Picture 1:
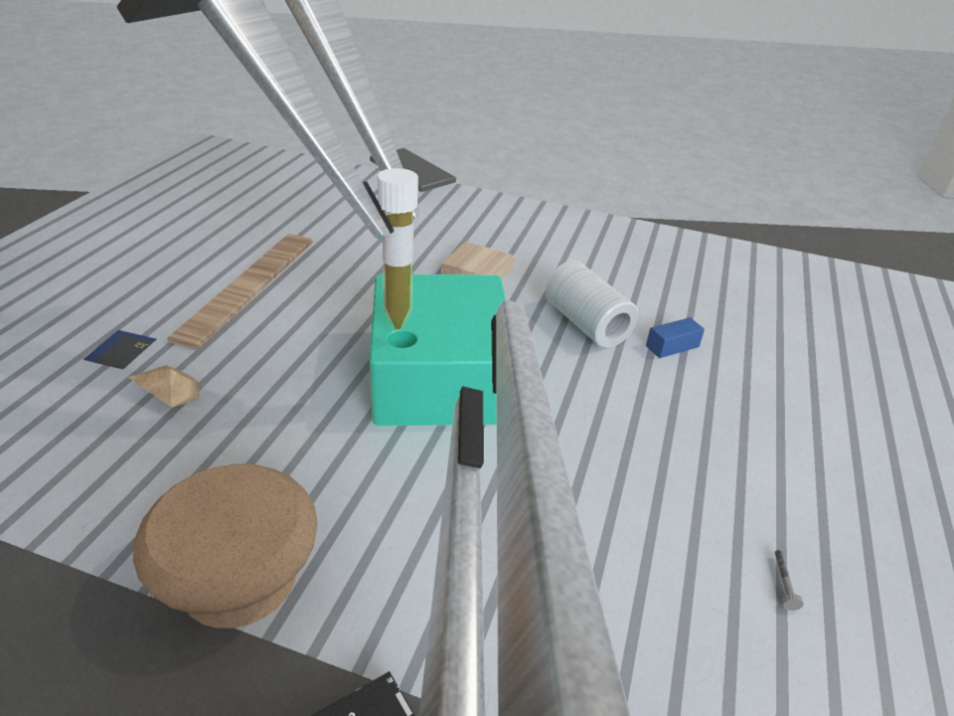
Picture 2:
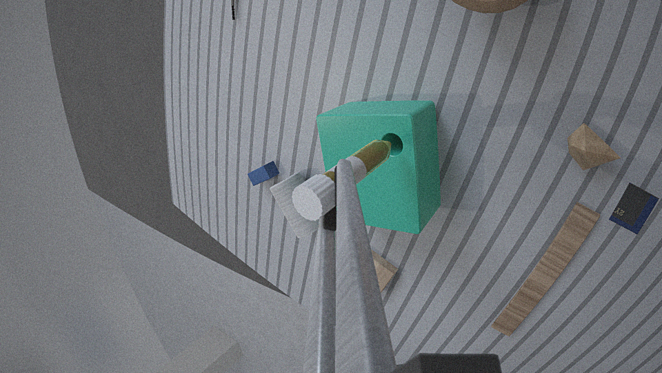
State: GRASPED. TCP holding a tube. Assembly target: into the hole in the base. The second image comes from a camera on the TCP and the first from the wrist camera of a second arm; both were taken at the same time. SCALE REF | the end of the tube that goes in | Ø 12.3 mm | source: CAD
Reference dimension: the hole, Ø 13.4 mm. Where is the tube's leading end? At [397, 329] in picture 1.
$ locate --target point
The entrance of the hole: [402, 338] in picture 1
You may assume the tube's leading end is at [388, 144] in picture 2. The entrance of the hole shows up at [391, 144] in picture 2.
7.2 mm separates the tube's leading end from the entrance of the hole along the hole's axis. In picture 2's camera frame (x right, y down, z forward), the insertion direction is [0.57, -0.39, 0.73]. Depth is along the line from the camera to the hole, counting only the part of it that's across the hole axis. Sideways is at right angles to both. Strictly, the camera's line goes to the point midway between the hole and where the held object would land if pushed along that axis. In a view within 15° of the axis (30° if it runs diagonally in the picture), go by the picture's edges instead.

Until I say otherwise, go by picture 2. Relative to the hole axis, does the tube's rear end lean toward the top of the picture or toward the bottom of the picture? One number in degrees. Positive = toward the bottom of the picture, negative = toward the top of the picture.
1
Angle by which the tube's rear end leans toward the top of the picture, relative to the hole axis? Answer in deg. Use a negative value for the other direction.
-1
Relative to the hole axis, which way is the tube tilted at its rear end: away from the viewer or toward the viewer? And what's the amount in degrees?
1° away
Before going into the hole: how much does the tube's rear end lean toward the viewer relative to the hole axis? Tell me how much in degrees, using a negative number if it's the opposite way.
-1
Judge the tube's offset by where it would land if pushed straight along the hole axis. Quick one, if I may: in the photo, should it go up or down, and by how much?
Down, 1.3 mm
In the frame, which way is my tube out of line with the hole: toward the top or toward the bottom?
top
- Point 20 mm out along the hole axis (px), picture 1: [401, 301]
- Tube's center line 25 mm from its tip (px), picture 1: [397, 280]
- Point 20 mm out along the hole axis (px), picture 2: [375, 156]
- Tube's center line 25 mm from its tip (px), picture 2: [365, 160]
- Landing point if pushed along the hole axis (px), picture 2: [394, 140]
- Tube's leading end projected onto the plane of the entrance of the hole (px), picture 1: [398, 342]
